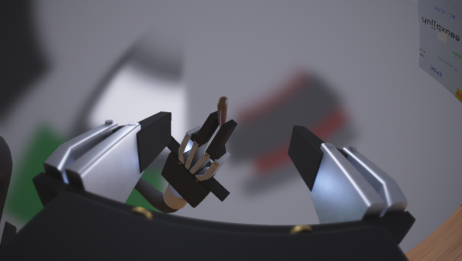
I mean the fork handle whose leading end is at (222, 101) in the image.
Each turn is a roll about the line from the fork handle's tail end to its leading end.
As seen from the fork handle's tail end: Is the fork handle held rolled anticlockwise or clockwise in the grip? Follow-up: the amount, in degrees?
29° clockwise
